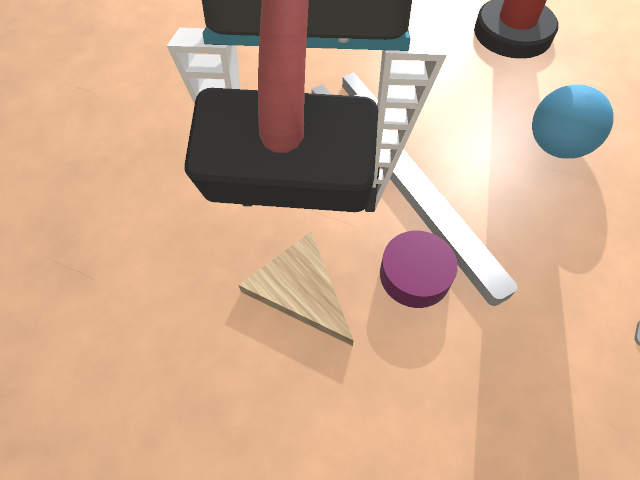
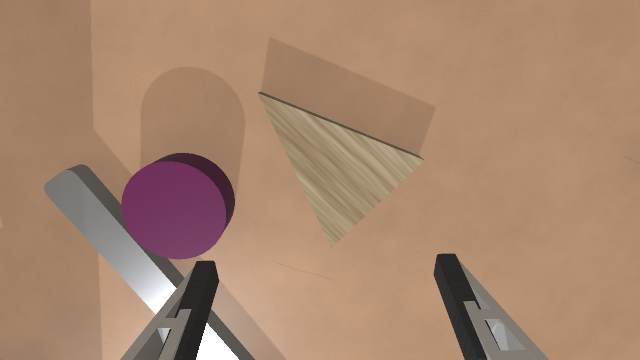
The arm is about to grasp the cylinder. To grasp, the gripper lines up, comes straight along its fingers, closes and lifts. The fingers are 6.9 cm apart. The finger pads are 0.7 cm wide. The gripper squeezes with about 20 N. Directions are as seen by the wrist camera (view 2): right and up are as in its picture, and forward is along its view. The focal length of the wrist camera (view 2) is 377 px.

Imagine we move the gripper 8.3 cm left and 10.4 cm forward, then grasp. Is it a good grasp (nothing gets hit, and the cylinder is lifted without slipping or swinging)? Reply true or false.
true

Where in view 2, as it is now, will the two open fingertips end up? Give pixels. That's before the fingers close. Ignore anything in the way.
(125, 228) and (241, 224)

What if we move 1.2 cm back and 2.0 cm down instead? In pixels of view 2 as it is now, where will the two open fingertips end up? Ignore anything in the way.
(206, 350) and (446, 343)

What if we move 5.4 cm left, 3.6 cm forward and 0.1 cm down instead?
(111, 252) and (277, 248)

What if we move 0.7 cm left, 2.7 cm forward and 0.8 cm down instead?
(219, 273) and (395, 268)

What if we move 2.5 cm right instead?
(294, 270) and (511, 264)
